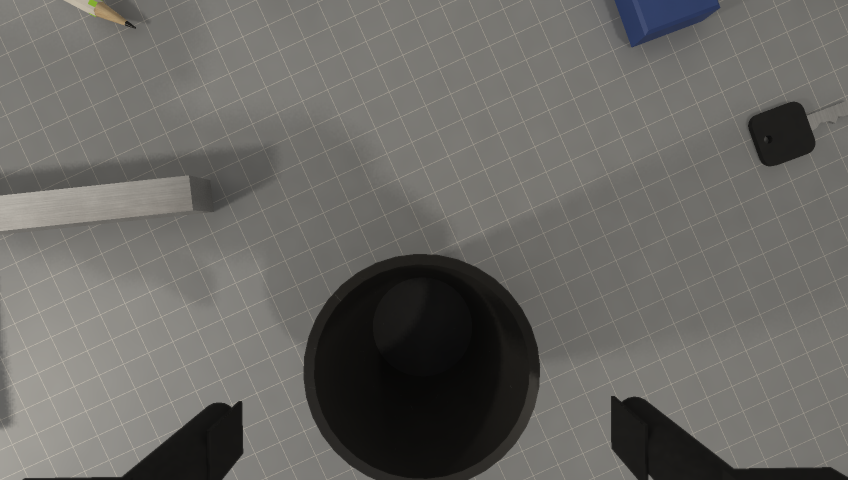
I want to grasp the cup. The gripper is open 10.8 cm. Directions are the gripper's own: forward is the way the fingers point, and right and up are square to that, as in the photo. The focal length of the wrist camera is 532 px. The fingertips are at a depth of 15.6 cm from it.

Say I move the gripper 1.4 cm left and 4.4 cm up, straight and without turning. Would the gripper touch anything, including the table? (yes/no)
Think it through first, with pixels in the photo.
Path of the gripper's tip: [426, 424] to [378, 277]
Height above the table: 10.2 cm to 10.2 cm
Nothing is in the way.
Answer: no

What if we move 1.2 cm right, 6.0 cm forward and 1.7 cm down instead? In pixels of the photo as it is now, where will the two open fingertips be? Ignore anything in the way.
[324, 413] and [589, 409]
